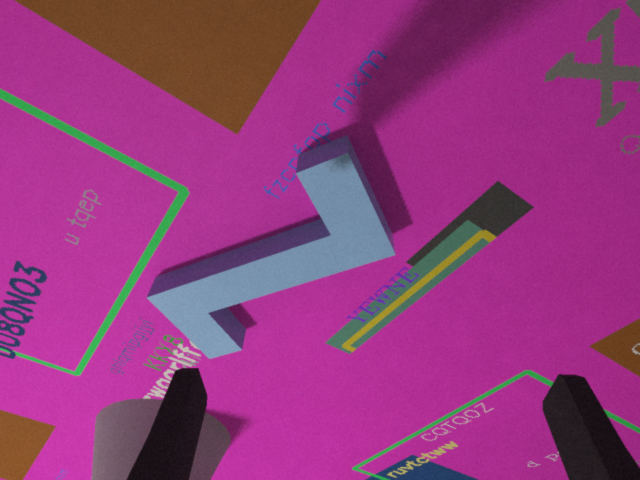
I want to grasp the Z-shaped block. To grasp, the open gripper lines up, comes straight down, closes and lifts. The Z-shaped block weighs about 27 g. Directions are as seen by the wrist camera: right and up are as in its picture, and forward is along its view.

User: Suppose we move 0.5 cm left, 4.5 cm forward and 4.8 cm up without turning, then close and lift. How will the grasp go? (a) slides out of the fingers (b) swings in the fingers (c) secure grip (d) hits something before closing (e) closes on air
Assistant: c

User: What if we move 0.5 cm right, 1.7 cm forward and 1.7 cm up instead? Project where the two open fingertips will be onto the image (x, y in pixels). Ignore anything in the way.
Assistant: (238, 302) and (537, 306)
